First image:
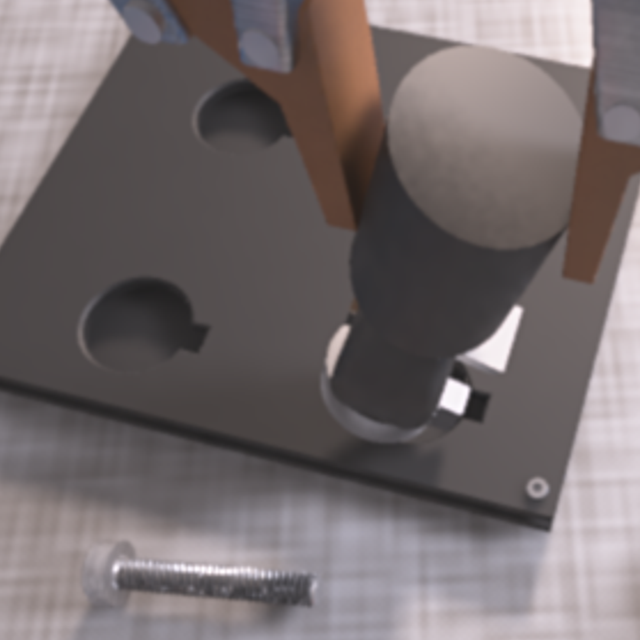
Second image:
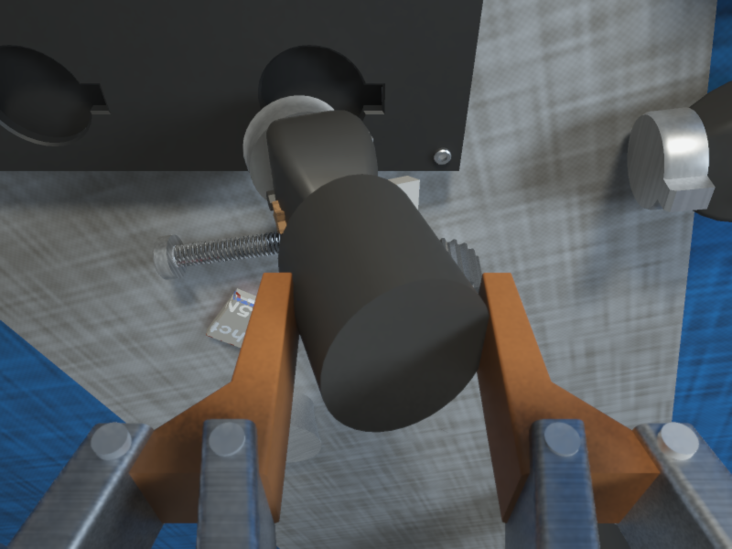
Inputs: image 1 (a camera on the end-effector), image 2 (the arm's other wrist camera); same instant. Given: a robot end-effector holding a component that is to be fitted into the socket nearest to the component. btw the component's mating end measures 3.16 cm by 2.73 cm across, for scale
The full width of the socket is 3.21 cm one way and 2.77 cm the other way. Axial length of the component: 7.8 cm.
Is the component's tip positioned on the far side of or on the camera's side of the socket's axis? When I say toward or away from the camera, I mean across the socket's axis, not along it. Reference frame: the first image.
Camera's side
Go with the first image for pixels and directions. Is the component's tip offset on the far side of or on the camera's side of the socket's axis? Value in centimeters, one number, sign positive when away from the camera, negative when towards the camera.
-0.40
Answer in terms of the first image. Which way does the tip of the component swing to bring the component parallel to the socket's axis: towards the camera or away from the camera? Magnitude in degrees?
6° towards
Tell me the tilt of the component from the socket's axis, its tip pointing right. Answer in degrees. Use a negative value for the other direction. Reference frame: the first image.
-19
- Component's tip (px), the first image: [380, 390]
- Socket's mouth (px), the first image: [412, 391]
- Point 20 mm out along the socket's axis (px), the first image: [404, 345]
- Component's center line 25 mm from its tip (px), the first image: [405, 334]
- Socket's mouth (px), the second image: [313, 99]
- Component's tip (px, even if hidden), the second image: [294, 143]
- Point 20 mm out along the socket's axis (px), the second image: [308, 141]
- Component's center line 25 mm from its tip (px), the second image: [320, 194]
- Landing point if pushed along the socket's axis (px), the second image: [297, 123]
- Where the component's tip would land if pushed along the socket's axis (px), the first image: [385, 411]
